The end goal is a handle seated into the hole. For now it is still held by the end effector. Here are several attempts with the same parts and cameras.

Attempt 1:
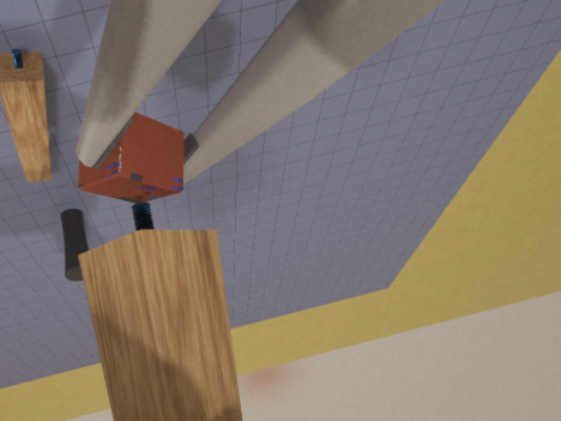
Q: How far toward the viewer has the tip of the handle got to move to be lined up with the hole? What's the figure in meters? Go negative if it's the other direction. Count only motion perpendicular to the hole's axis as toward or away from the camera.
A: -0.003

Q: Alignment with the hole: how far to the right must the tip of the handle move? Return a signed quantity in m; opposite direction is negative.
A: -0.001

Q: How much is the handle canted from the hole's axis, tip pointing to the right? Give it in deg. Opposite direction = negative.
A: -12

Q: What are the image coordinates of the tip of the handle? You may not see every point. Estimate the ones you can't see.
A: [140, 204]

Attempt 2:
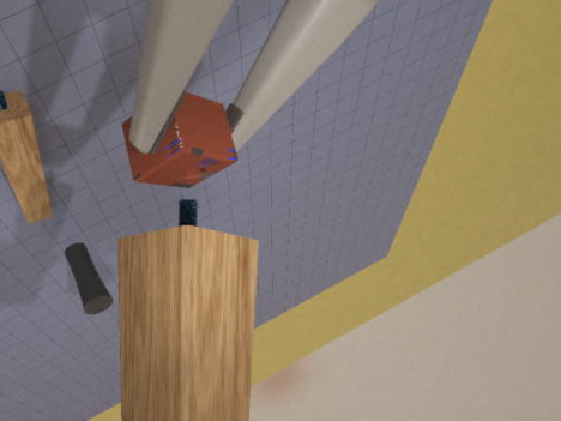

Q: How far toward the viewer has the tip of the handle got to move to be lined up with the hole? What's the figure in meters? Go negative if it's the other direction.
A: 0.001

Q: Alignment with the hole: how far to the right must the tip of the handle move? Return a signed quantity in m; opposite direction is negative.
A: 0.004

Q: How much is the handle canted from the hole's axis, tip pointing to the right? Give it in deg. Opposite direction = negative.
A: 14

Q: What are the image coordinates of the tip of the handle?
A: [188, 201]

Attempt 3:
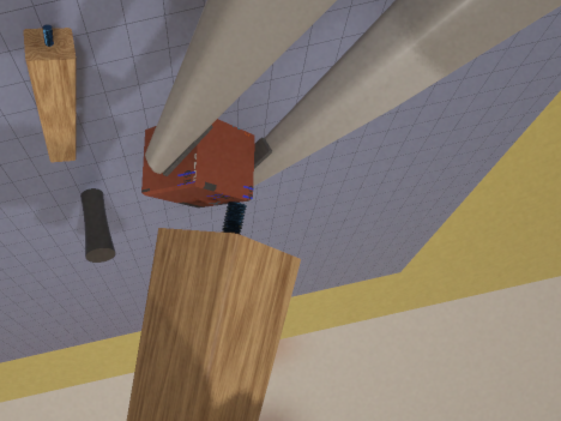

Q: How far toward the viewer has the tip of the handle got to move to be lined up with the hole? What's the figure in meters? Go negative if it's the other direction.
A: 0.001

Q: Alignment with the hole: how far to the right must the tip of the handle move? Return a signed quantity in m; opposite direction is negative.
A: -0.010

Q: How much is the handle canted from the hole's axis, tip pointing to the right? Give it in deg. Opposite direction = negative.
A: 10

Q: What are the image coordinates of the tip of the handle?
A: [237, 204]

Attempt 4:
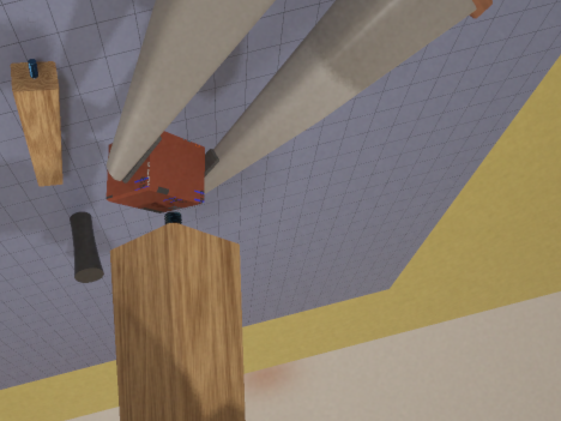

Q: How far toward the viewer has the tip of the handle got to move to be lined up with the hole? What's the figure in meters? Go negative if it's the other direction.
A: 0.001

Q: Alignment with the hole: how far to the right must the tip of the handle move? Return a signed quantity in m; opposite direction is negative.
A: -0.004

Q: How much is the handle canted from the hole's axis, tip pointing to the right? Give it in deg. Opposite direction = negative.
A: -3

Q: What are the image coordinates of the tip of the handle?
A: [173, 214]

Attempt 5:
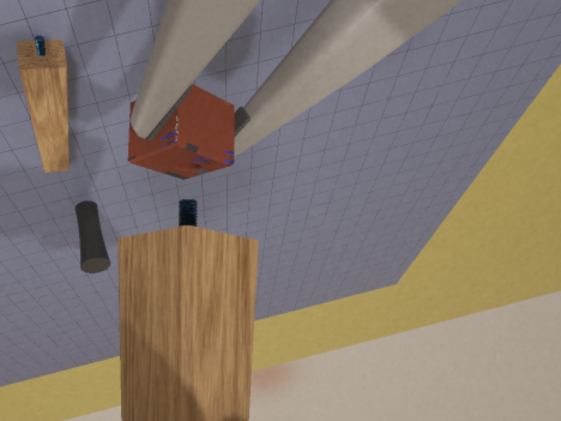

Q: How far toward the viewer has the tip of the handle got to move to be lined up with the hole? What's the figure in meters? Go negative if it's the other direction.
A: 0.000

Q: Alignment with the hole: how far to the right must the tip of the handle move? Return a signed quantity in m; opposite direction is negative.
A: 0.000

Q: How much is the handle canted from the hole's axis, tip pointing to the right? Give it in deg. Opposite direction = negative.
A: 0

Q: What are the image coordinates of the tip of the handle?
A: [188, 201]
